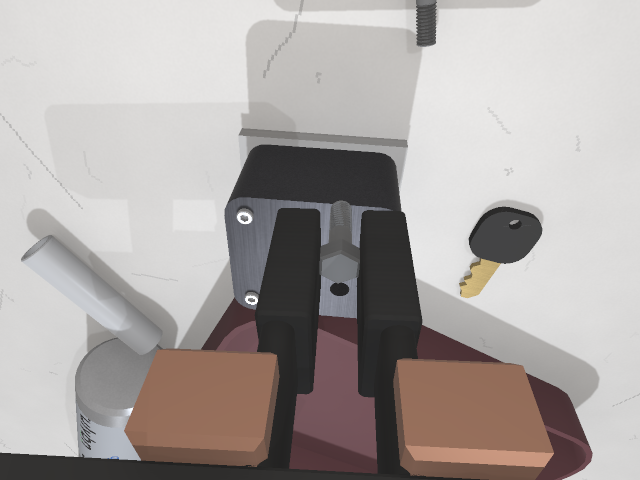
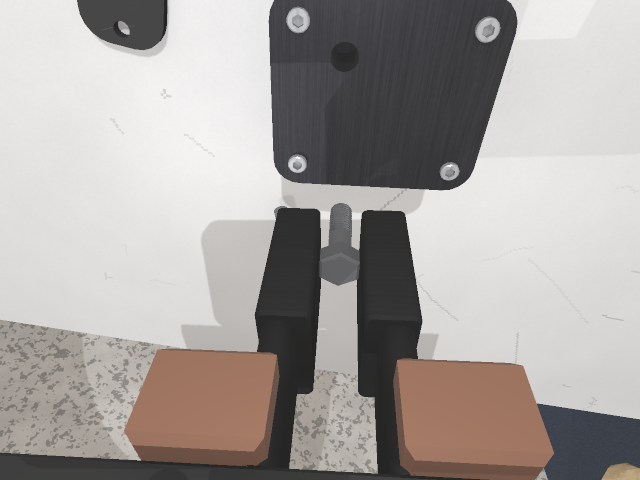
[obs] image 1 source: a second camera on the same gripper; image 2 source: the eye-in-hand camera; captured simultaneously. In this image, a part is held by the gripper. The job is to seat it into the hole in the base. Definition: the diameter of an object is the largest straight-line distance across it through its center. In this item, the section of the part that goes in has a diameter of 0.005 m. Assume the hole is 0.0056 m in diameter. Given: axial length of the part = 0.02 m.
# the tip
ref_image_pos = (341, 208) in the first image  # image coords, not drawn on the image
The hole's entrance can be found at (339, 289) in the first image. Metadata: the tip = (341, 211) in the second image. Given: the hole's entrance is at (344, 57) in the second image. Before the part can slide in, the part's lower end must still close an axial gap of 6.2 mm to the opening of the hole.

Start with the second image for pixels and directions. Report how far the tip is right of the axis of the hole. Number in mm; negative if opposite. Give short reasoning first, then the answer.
Tip at (341, 211), hole at (344, 57)
Gap along the axis ≈ 6.2 mm
Pushed straight in, it lands at (340, 195)
Its miss has a component of 5.5 px left
Scale that way ≈ 4.62 px/mm
Offset = 5.5 / 4.62 = 1.2 mm
Final answer: -1.2
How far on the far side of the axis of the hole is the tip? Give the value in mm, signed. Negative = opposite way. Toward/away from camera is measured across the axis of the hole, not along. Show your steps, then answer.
The second image: tip at (341, 211), hole at (344, 57)
The first image: tip at (341, 208), hole at (339, 289)
Let g be the gap along the axis, d the offset away from the second image's camera, and s the offset to the right in the second image
s ≈ -1.2 mm
In the second image it looks 32.6 mm out along the axis: 0.3 g + 0.95 d + 0.02 s = 32.6
In the first image it looks -18.3 mm out along the axis: 0.71 g - 0.7 d + 0.04 s = -18.3
Solving: g = 6.2 mm, d = 32.4 mm
Final answer: 32.4
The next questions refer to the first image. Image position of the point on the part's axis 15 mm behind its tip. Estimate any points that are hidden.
(339, 252)
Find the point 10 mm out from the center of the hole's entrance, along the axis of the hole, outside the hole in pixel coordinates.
(337, 315)
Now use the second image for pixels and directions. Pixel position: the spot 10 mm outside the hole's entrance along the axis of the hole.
(345, 75)
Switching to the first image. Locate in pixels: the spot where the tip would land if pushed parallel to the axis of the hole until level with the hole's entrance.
(342, 194)
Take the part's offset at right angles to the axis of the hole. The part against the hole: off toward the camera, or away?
toward the camera
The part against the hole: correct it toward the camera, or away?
away
